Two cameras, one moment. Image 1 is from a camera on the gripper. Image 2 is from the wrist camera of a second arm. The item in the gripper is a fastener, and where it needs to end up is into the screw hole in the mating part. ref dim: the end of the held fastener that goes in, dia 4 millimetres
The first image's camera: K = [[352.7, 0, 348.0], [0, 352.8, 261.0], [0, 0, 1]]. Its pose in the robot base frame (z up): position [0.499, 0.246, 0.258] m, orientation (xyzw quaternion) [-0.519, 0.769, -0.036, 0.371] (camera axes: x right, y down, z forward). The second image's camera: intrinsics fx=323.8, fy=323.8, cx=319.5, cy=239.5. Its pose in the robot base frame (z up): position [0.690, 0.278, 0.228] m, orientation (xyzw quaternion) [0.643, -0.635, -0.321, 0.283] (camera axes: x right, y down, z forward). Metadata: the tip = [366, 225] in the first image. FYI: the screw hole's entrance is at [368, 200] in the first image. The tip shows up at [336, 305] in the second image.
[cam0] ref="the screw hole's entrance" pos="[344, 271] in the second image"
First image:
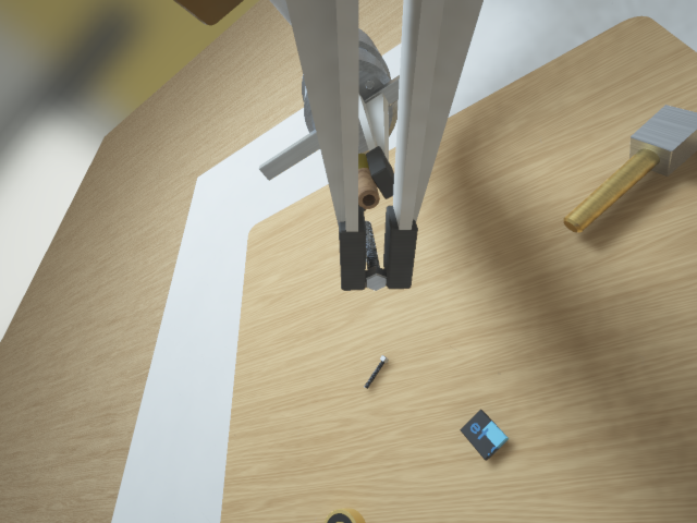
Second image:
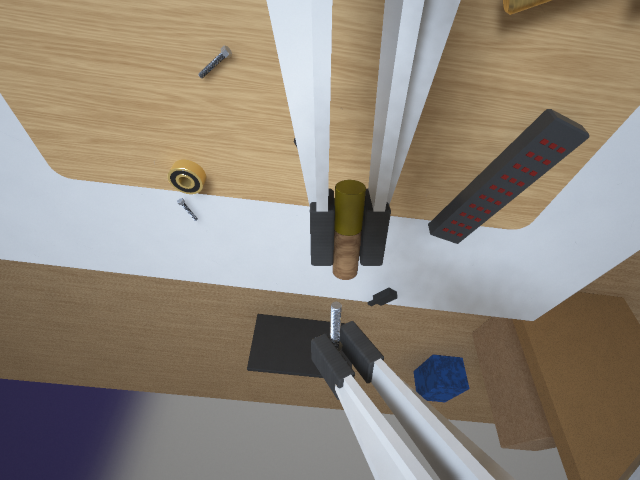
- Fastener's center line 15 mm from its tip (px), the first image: [371, 252]
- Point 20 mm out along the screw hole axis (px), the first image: [375, 231]
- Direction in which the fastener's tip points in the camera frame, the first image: [-0.07, -0.66, 0.75]
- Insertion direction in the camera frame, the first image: [-0.07, -0.66, 0.75]
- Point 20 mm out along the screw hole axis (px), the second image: [342, 310]
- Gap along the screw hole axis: 15.7 mm
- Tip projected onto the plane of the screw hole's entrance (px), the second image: [337, 274]
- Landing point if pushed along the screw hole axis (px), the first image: [361, 201]
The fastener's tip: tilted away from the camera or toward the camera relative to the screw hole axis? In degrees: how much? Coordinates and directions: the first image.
0 degrees
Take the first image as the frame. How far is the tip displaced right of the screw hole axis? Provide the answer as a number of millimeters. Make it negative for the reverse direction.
-2.7
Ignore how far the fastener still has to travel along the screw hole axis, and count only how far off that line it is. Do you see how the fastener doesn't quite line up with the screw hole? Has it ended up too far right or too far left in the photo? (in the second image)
It's ended up too far left.
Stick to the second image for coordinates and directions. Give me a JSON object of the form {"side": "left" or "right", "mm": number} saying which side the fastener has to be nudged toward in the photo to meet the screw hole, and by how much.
{"side": "right", "mm": 2.4}
